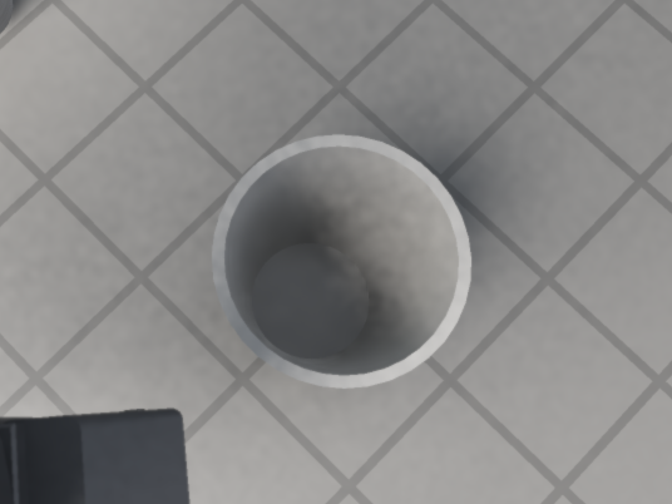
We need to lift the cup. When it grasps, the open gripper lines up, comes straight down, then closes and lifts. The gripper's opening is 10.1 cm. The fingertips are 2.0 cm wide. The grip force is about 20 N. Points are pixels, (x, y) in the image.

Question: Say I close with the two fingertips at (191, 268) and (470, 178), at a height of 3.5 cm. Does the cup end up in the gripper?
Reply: Yes
